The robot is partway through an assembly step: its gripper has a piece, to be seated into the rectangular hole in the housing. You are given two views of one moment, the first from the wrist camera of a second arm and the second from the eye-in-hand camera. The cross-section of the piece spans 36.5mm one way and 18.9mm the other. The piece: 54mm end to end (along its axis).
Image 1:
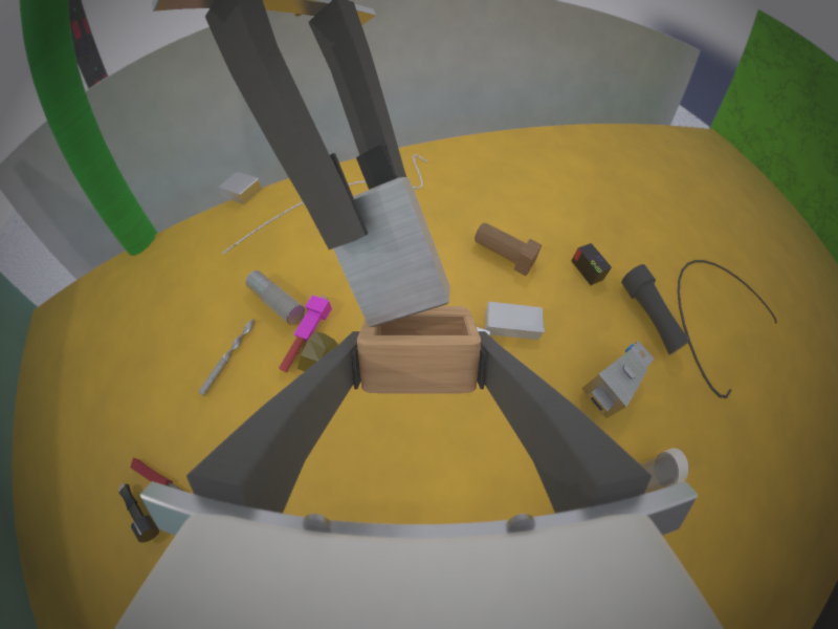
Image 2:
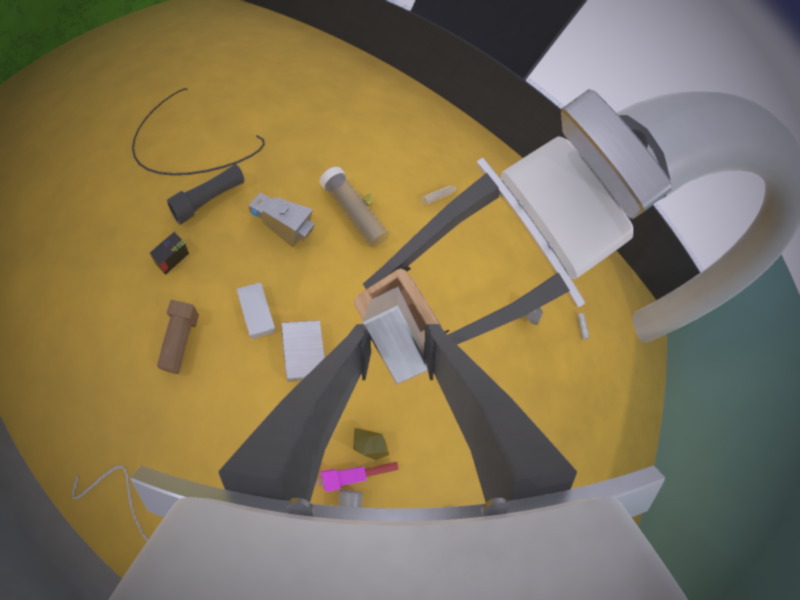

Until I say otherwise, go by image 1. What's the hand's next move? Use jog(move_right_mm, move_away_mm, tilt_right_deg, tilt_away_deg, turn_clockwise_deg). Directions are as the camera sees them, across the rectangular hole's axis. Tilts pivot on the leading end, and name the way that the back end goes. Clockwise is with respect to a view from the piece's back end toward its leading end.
jog(4.7, -2.4, 21, 0, -7)
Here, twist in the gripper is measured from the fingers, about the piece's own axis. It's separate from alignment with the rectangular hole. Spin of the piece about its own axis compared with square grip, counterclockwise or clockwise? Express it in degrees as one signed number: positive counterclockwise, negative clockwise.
+26.2
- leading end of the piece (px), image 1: (411, 308)
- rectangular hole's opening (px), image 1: (422, 324)
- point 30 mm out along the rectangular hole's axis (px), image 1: (422, 257)
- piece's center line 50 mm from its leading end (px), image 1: (367, 202)
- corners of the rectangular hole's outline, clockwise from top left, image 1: (380, 315), (463, 315), (469, 334), (375, 334)
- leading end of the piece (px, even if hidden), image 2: (397, 318)
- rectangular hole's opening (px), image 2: (398, 310)
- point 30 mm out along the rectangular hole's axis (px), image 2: (388, 307)
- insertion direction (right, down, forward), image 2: [0.18, 0.10, 0.98]
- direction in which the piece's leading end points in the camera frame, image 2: [-0.01, -0.21, 0.98]
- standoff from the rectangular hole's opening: 6.6 mm
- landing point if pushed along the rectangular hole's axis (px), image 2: (399, 318)
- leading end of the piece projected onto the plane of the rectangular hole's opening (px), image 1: (411, 322)
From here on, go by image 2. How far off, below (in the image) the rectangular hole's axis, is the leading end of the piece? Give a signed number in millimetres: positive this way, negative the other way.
+5.2
